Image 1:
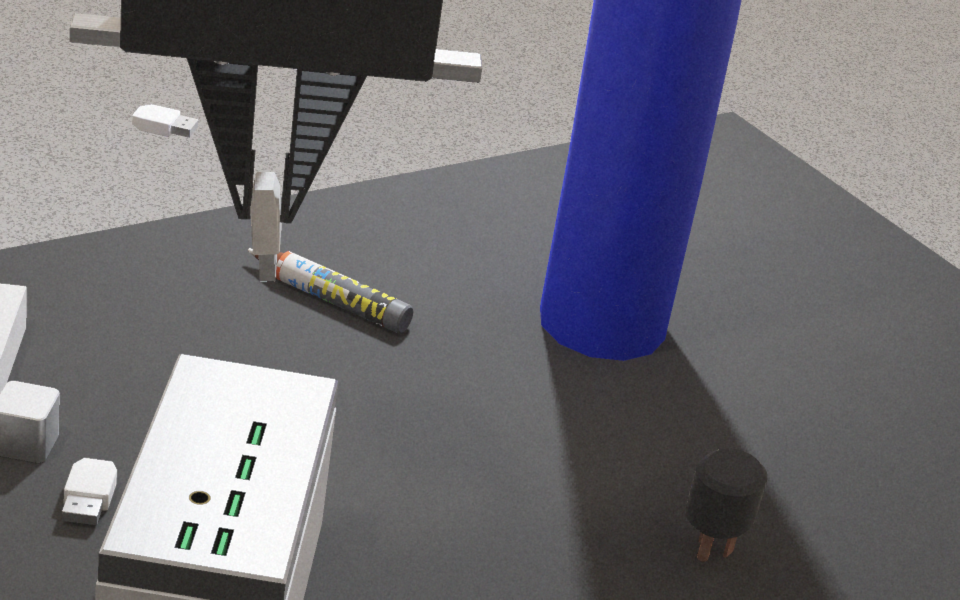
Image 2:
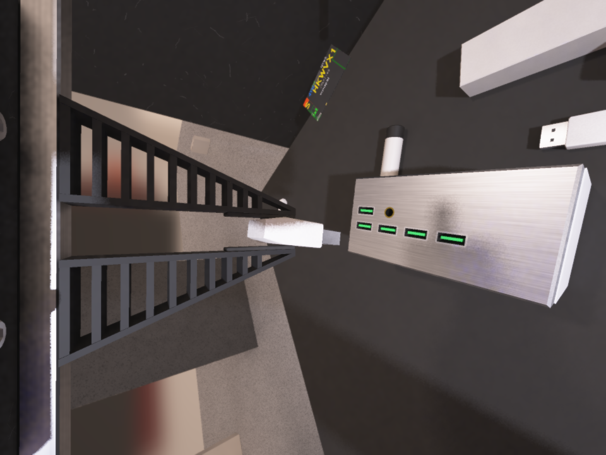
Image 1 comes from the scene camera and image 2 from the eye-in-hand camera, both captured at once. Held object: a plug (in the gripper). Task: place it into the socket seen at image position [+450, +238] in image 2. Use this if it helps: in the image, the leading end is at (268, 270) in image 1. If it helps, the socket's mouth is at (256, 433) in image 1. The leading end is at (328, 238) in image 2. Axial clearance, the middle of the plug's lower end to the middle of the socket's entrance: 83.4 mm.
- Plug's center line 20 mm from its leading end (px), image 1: (266, 219)
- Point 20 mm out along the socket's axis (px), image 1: (260, 390)
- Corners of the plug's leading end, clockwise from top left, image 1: (261, 260), (277, 260), (275, 281), (259, 281)
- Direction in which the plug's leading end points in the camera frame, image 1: [-0.03, 0.84, 0.53]
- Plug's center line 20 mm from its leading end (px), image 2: (290, 233)
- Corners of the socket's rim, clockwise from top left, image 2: (438, 232), (466, 235), (464, 245), (436, 241)
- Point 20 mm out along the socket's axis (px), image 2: (435, 239)
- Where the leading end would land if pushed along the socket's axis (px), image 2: (420, 236)
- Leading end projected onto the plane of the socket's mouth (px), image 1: (250, 461)
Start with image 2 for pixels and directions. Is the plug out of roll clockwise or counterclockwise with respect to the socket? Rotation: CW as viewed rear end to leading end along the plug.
Counterclockwise
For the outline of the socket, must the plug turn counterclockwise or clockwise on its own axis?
Clockwise
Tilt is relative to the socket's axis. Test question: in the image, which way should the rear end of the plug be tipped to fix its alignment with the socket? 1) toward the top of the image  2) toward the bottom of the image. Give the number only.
2
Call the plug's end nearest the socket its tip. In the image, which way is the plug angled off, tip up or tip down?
Tip down
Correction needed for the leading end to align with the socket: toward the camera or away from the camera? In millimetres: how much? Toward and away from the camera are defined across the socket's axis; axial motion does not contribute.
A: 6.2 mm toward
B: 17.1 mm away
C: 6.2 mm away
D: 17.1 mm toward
D
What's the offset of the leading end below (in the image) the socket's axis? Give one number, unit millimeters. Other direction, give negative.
-2.3
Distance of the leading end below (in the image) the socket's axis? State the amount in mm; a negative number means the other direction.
-2.3
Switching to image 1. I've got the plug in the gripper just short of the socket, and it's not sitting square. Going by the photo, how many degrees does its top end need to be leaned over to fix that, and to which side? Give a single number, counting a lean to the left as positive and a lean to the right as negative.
-7°
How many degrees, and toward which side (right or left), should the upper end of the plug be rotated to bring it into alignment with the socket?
7° to the right
